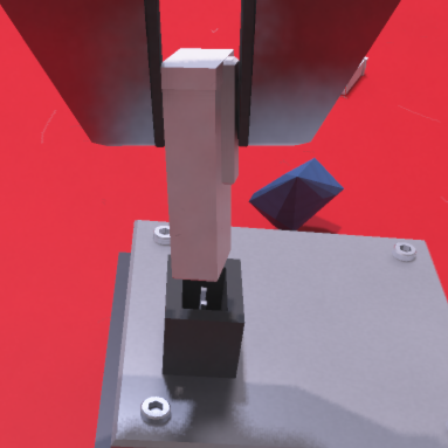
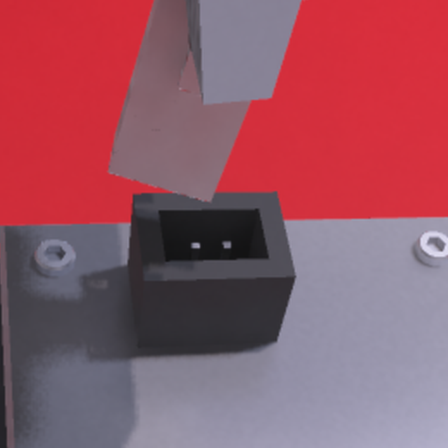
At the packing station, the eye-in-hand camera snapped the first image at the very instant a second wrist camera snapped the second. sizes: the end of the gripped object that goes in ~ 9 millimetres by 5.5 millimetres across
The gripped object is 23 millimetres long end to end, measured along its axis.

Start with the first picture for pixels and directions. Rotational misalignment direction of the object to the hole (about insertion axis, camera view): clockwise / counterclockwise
clockwise
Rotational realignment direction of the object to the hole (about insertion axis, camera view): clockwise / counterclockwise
counterclockwise
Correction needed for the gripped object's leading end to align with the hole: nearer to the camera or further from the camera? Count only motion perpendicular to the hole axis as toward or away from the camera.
Further
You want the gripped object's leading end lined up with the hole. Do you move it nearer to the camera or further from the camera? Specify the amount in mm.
5.4 mm further
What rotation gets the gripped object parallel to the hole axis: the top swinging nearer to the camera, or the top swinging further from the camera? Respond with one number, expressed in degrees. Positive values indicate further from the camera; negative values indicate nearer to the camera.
-11
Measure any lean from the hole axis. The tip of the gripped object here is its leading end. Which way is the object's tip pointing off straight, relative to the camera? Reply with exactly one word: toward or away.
toward
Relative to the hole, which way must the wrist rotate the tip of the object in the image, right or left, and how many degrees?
Left, 7 degrees
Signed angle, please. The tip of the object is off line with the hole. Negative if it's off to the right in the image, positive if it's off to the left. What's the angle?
-7°
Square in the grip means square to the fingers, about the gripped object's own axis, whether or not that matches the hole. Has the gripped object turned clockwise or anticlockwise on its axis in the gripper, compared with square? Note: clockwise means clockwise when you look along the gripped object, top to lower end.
Clockwise
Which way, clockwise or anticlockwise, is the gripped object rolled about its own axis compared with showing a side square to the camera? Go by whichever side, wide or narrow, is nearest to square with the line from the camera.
Clockwise
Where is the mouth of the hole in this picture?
(204, 287)
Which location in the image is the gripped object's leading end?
(202, 265)
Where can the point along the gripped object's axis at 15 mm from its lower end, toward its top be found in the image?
(199, 139)
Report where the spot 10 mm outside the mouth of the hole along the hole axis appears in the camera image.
(211, 223)
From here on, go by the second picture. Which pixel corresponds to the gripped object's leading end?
(161, 170)
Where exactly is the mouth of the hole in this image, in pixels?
(213, 234)
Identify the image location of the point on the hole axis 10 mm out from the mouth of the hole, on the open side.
(227, 155)
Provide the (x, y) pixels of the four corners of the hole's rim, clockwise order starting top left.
(158, 210), (258, 208), (269, 258), (165, 261)
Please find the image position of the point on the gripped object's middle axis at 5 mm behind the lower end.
(177, 123)
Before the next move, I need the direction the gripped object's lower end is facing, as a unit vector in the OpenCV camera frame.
[-0.32, 0.60, 0.74]
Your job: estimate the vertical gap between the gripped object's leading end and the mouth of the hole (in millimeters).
7.4
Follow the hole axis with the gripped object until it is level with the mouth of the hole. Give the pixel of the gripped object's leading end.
(155, 228)
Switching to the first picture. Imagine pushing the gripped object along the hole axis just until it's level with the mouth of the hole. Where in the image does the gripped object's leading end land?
(198, 311)
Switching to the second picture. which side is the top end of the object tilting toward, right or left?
right
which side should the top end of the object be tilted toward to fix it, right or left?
left
